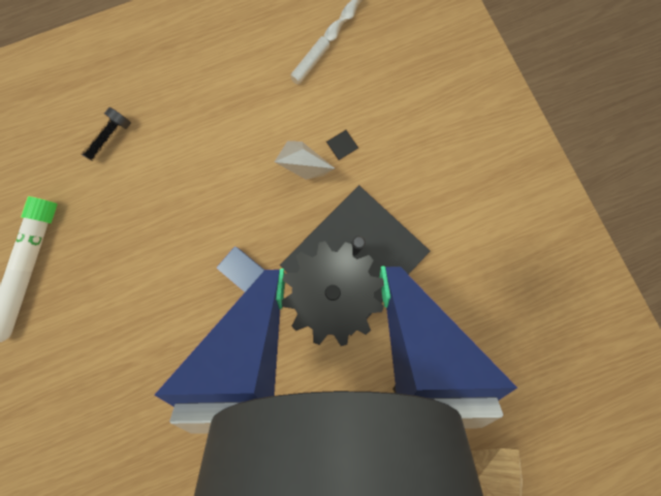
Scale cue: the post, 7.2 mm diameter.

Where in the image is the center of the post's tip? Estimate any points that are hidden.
(358, 242)
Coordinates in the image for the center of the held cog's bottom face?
(332, 291)
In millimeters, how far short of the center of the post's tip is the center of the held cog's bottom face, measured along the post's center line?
Hard to tell from nearly end-on: roughly 0 to 10 mm. A side view would help.
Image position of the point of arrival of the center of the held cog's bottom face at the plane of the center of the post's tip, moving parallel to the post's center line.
(332, 291)
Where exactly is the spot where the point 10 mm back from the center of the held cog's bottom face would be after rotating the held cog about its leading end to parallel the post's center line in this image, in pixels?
(332, 292)
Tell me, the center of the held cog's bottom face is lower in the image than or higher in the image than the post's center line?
lower
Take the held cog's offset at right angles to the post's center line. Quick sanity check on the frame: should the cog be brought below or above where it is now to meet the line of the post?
Above
